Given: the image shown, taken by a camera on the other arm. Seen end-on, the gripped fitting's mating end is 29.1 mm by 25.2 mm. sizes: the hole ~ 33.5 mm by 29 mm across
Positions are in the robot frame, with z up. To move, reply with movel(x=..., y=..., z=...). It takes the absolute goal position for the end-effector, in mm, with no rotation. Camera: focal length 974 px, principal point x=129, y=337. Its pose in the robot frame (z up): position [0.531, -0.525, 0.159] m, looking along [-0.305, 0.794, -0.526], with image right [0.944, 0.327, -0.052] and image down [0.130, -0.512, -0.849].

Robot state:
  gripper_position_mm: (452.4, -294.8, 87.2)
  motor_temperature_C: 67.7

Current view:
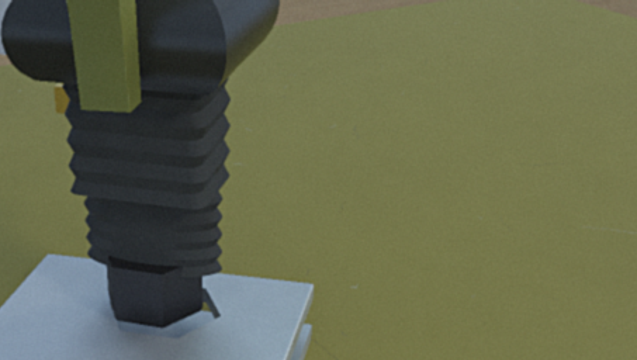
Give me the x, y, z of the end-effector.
(452.4, -294.8, 87.2)
